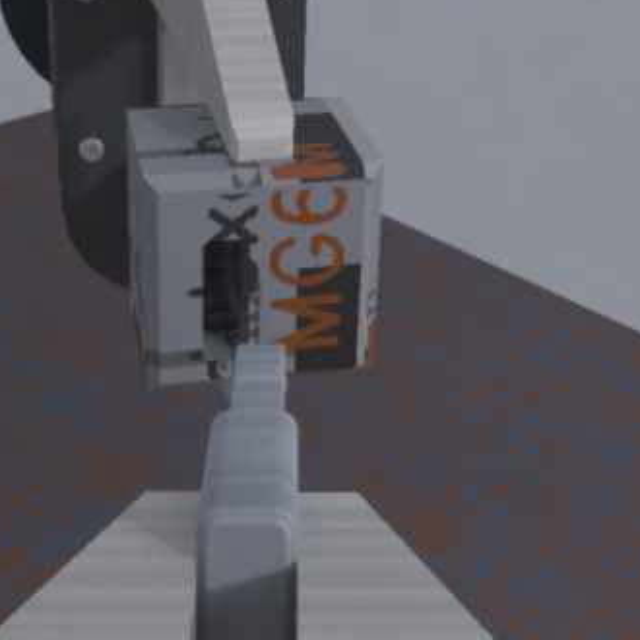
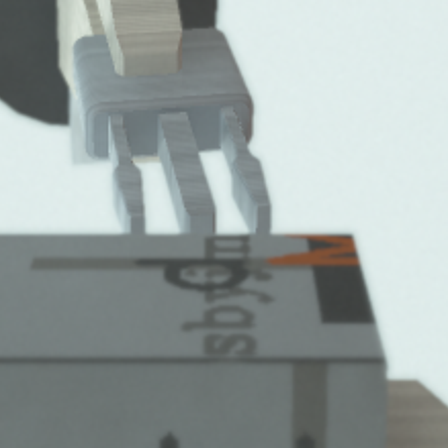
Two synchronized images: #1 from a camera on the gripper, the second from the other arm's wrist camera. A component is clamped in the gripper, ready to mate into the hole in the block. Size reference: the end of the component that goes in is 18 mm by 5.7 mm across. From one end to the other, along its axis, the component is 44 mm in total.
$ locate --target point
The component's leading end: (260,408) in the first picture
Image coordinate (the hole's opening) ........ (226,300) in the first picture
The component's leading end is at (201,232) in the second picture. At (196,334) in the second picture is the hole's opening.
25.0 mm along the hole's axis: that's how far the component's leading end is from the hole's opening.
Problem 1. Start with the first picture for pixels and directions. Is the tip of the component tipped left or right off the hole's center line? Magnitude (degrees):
Right, 9°
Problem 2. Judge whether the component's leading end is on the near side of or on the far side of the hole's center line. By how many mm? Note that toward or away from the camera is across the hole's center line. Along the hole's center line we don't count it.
Far side, 0.3 mm
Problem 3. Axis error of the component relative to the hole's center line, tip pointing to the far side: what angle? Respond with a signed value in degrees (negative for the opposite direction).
13
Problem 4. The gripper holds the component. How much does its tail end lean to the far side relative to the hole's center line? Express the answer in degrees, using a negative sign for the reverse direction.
-13
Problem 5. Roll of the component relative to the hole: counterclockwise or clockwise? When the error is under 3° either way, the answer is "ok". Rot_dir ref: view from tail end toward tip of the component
ok
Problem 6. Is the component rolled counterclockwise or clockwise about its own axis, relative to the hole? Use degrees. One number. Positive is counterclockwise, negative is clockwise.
0
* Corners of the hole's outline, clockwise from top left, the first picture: (202,241), (250,238), (248,356), (202,361)
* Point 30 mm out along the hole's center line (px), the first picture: (267,431)
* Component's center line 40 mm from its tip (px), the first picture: (247,605)
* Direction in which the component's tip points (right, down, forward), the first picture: [-0.02, -0.19, 0.98]
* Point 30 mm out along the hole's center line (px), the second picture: (199,214)
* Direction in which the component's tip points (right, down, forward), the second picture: [0.18, 0.40, -0.90]
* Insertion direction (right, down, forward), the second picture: [0.00, 0.20, -0.98]
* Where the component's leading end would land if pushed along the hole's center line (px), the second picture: (199,336)
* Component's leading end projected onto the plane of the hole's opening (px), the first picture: (227,302)
